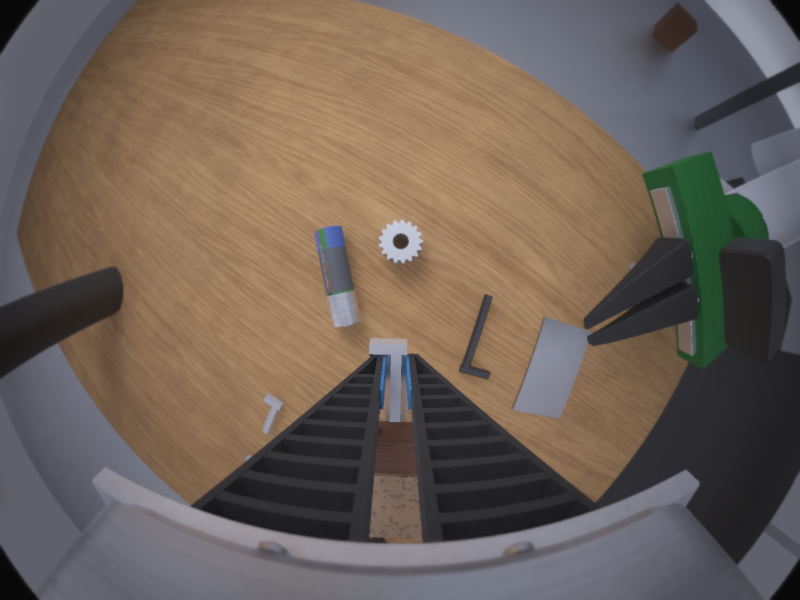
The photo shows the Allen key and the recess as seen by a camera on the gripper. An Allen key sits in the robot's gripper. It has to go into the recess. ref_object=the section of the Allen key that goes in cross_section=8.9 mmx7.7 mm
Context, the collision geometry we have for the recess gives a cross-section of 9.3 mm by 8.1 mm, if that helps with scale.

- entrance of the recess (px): (375, 431)
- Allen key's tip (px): (394, 420)
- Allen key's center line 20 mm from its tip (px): (395, 377)
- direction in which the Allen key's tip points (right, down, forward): [-0.02, 1.00, -0.08]
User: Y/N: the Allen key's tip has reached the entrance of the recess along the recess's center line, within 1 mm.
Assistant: no
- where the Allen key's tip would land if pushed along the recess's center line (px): (394, 430)
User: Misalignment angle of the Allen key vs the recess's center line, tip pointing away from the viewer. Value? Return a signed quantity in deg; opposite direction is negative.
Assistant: -8
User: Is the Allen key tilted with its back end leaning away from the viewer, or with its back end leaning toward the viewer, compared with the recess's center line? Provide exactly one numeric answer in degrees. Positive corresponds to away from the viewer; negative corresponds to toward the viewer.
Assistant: 8
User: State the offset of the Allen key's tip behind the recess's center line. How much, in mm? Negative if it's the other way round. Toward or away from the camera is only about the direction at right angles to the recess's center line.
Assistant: 1.2
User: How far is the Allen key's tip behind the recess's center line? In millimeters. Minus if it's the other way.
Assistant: 1.2
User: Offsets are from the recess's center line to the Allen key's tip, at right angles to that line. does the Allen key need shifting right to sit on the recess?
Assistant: no
